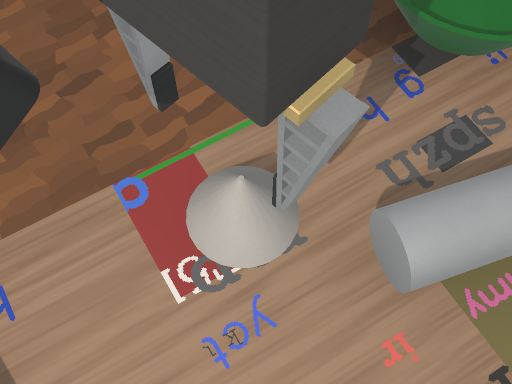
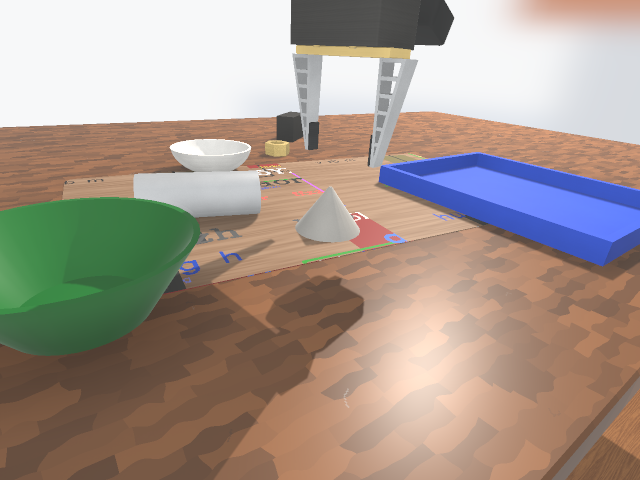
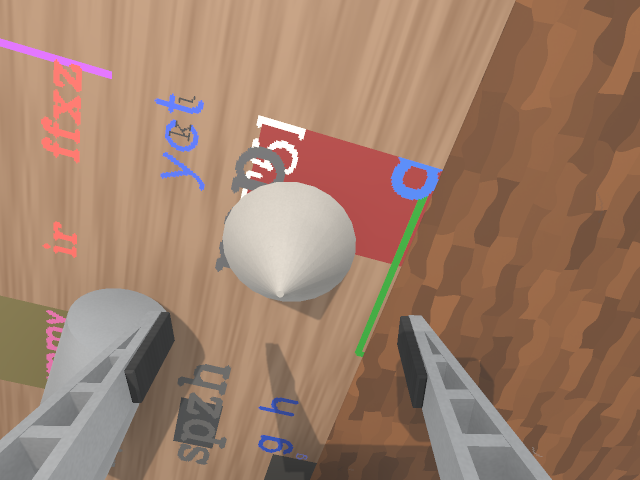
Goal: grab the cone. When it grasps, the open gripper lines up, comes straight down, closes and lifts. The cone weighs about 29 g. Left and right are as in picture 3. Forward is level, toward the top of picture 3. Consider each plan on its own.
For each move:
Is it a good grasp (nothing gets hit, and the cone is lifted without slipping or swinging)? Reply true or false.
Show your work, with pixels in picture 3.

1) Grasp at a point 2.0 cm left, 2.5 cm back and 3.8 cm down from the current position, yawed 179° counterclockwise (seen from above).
Open fingertips: (166, 315) and (325, 321)
Their height above the table: 2.4 cm
Way in: clear.
Between the pads: nothing. They close 0.5 cm to the side of it.
Answer: false

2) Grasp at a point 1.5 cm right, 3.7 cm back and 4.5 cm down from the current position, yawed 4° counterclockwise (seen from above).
Open fingertips: (261, 335) and (410, 329)
Their height above the table: 1.7 cm
Way in: clear.
Between the pads: nothing. They close 1.2 cm to the side of it.
Answer: false
